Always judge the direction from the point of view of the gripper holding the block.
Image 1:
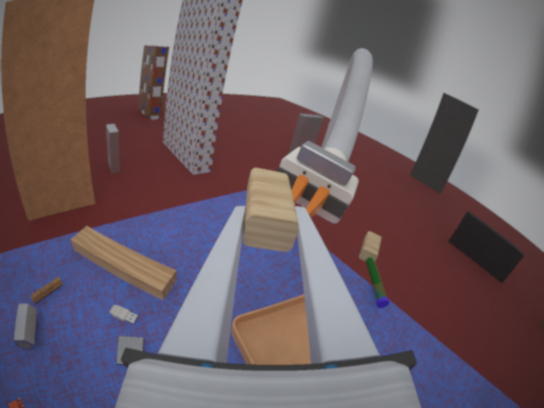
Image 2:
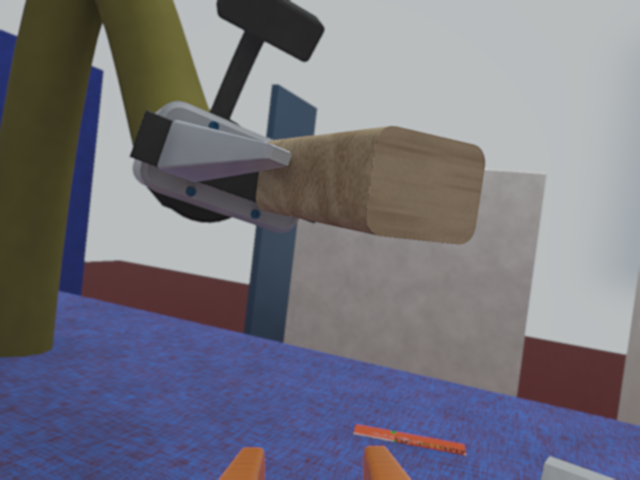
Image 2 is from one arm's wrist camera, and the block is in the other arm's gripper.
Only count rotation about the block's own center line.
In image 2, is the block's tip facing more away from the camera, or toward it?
toward
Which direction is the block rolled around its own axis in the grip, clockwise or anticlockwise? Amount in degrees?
12° clockwise
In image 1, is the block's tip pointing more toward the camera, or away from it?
away
